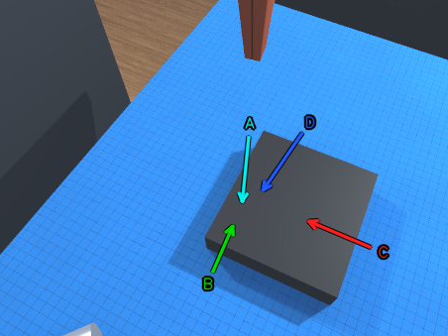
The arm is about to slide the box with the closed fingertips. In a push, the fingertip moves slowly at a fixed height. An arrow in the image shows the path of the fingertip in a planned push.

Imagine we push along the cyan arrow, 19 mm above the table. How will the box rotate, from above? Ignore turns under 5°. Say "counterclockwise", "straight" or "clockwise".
counterclockwise
